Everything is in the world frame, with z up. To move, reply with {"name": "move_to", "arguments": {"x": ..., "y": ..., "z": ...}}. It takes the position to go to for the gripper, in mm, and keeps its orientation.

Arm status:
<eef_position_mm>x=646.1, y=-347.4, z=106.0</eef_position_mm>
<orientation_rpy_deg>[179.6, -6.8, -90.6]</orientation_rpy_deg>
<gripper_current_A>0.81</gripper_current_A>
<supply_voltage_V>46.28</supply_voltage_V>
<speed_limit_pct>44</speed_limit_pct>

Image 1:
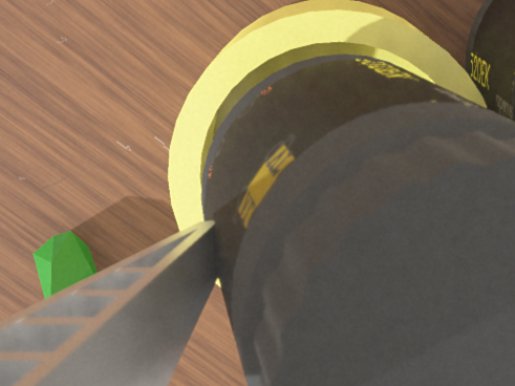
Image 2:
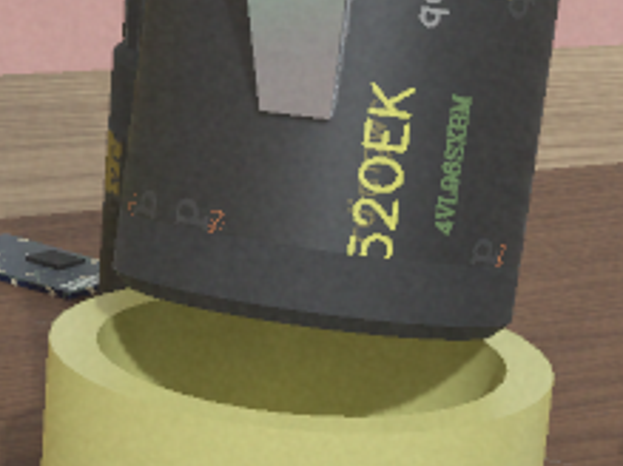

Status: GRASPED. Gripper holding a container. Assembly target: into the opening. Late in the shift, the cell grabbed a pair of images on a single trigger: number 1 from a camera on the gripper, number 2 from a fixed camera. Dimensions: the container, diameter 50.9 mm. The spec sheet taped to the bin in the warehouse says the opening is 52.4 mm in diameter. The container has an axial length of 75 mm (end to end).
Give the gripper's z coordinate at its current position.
106.0 mm
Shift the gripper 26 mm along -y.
{"name": "move_to", "arguments": {"x": 646.1, "y": -373.4, "z": 106.0}}
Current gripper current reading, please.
0.81 A
